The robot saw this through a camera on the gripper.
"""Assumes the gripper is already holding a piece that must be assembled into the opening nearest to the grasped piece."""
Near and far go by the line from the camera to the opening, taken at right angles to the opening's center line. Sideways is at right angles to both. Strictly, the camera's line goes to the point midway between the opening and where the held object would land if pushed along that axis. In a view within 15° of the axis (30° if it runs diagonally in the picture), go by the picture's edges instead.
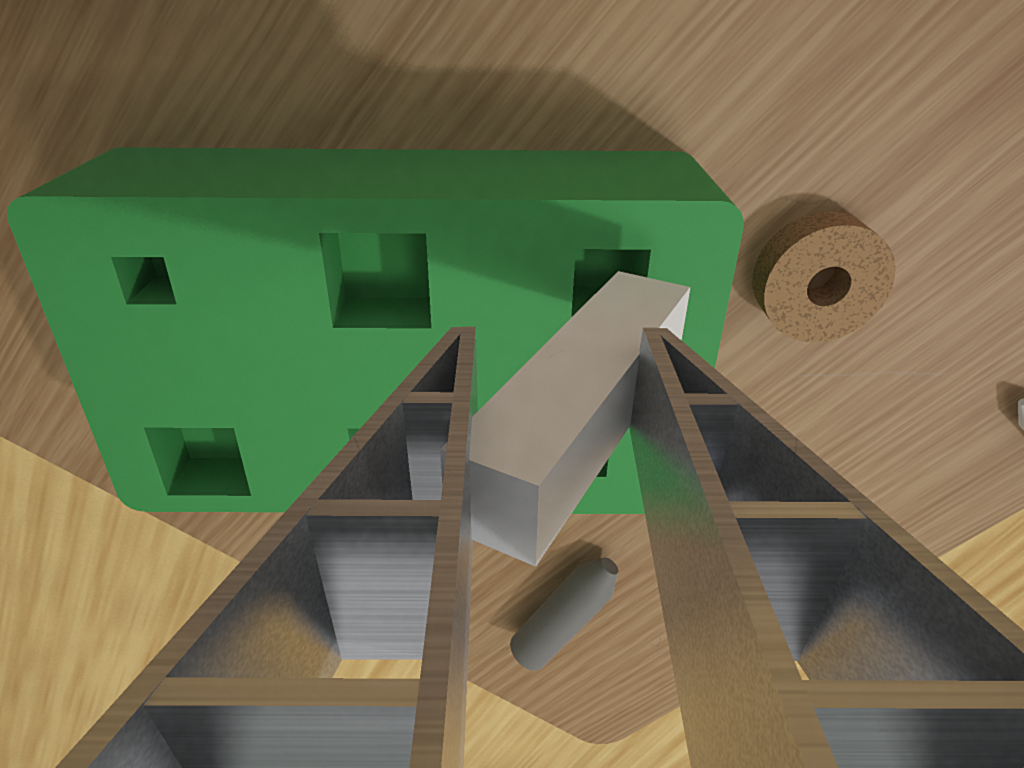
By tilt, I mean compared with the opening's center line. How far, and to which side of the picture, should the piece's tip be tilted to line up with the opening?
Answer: 27° to the left
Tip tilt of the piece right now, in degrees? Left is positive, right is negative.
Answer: -27°
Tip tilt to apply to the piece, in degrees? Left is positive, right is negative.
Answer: +27°
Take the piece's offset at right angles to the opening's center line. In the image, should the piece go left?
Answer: Yes
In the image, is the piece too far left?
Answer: No
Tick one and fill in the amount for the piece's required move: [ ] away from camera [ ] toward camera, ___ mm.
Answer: Toward camera, 3.2 mm
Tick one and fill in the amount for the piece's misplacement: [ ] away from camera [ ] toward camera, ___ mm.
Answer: Away from camera, 3.2 mm
